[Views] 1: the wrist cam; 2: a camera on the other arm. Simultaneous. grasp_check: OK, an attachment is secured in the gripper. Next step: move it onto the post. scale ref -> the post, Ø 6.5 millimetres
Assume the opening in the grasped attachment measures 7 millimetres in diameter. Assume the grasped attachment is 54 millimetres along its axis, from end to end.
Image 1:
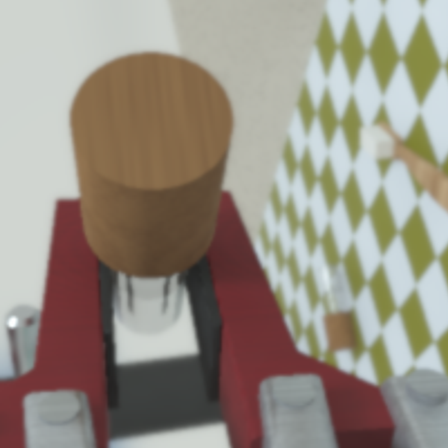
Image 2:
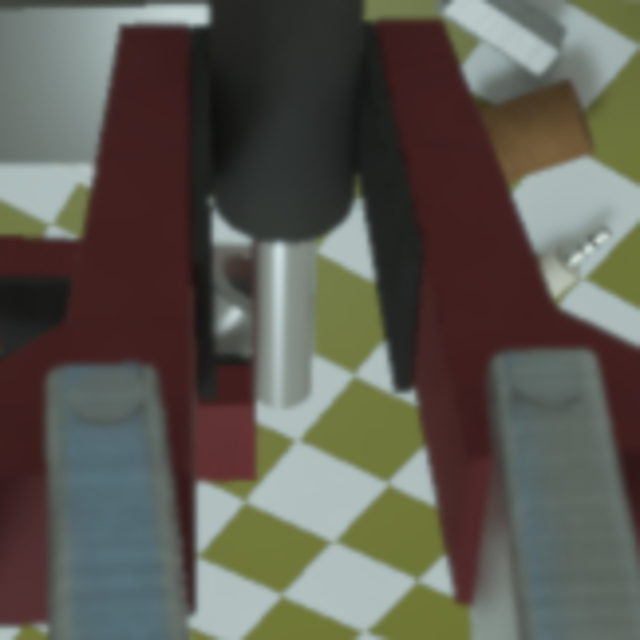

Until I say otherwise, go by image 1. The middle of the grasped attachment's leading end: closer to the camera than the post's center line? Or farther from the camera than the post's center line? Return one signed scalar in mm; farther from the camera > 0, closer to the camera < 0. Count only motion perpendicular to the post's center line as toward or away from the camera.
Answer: -5
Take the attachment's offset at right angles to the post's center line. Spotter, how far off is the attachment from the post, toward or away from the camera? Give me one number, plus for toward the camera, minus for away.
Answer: +5 mm
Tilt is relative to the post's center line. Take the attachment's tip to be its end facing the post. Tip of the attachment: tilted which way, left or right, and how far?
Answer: 2° to the right
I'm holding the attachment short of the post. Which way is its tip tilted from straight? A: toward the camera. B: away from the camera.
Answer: B
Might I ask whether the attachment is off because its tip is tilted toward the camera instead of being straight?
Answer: No
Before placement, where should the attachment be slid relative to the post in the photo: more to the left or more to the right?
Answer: It should be slid more to the left.
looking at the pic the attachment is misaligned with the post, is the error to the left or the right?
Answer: to the right
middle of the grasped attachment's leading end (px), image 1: [147, 302]
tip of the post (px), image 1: [22, 311]
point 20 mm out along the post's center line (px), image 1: [8, 215]
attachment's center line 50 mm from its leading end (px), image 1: [151, 139]
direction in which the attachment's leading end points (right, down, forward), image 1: [-0.02, 0.38, 0.92]
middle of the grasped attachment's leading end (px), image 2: [247, 277]
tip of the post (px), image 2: [281, 393]
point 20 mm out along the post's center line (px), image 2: [280, 513]
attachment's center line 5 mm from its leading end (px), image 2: [226, 303]
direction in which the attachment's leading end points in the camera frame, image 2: [0.53, -0.67, -0.51]
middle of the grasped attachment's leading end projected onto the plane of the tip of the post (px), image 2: [247, 255]
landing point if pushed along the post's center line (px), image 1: [148, 319]
